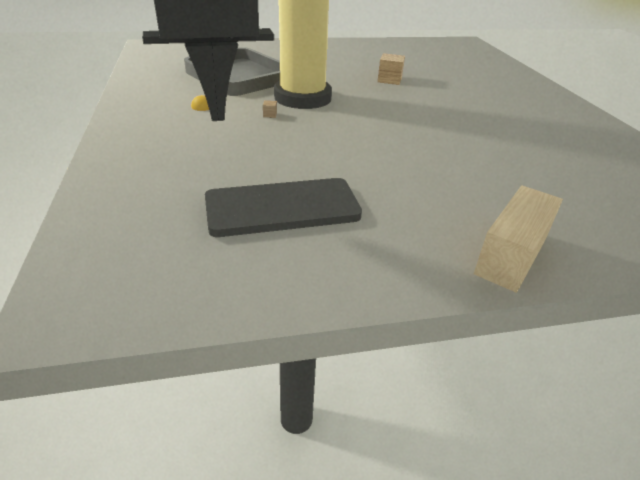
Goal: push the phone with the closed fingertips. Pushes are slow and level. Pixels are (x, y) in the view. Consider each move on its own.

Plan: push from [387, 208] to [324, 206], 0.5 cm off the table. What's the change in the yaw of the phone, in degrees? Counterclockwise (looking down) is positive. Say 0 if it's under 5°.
0

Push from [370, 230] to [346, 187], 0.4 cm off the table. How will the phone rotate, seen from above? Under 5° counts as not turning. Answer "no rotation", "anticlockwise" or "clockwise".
anticlockwise

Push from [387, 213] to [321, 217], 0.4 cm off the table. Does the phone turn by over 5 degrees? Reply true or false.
true

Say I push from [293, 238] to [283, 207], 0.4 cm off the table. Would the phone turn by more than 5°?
No.

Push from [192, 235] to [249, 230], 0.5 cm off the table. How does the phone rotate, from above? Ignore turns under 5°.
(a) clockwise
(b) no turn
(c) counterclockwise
c

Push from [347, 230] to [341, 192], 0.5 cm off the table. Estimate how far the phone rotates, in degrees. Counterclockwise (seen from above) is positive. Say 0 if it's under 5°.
30

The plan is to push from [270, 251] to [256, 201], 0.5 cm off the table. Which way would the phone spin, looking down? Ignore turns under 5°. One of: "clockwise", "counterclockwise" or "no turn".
clockwise

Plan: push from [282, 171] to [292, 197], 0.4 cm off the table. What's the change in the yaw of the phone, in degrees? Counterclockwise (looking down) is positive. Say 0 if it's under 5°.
-7

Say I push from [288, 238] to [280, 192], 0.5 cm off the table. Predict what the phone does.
It slides along with almost no turn.

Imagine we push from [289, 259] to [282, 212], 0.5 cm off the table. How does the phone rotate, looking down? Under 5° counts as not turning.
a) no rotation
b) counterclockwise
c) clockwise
a
